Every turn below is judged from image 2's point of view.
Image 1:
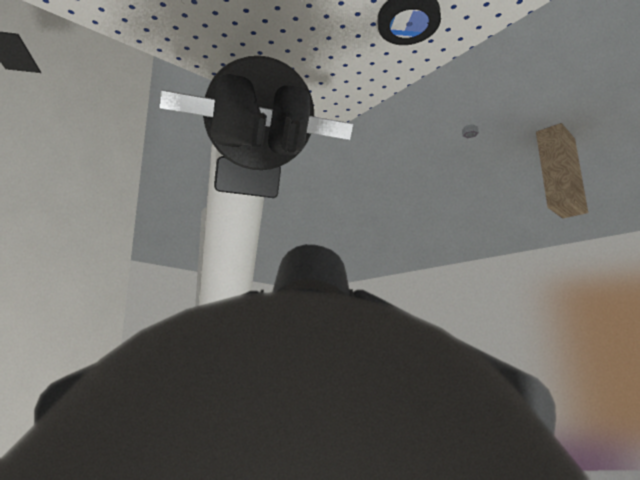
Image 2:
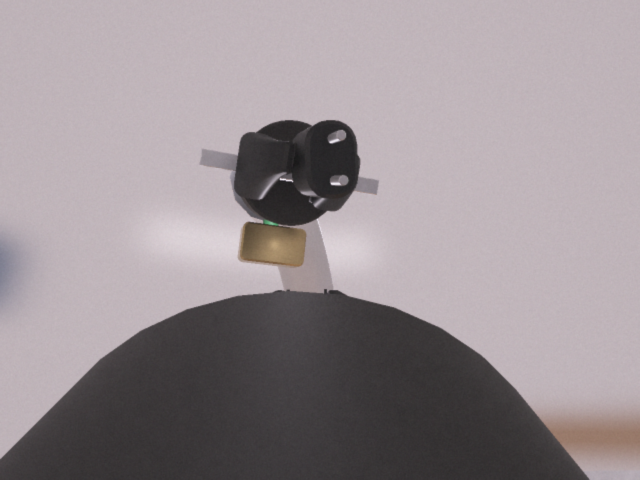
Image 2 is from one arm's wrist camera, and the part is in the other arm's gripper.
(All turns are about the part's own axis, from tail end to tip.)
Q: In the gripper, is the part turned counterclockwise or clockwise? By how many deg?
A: 13° counterclockwise
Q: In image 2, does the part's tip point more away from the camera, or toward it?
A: Toward
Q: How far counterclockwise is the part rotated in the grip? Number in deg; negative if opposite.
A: 13
